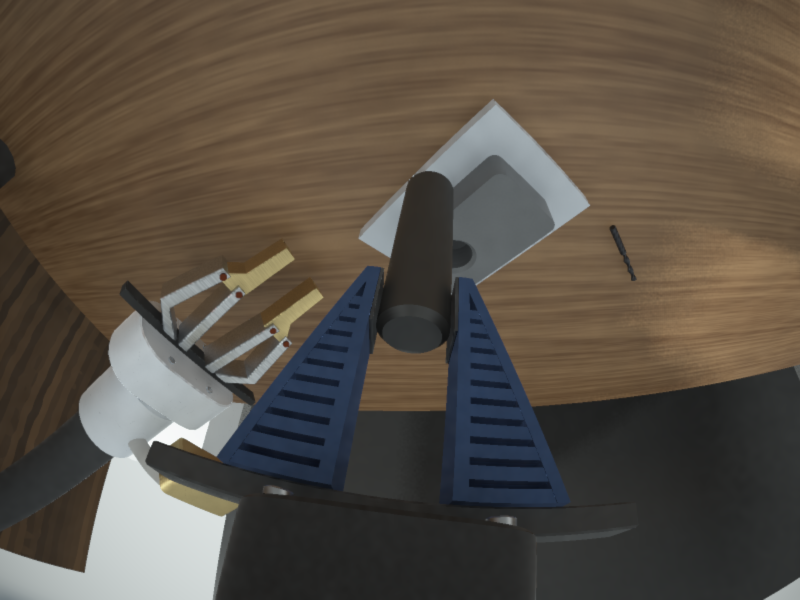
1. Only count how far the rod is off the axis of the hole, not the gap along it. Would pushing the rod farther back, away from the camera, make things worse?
No
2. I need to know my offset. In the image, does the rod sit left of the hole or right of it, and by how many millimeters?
Left of it, 9.8 mm
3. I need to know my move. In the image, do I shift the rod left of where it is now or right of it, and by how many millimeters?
Right of it, 9.8 mm
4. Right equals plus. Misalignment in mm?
-9.8 mm
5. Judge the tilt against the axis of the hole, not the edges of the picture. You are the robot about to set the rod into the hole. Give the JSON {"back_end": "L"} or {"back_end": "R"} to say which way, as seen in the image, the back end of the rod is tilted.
{"back_end": "L"}
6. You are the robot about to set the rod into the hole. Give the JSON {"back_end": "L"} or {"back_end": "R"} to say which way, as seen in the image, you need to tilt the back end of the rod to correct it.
{"back_end": "R"}
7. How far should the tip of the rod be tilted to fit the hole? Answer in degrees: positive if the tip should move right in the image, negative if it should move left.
-3°
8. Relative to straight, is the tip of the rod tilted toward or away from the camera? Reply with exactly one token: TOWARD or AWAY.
AWAY
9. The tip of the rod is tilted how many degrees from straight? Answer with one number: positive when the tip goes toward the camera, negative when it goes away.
-3°
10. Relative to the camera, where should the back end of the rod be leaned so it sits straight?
Away from the camera
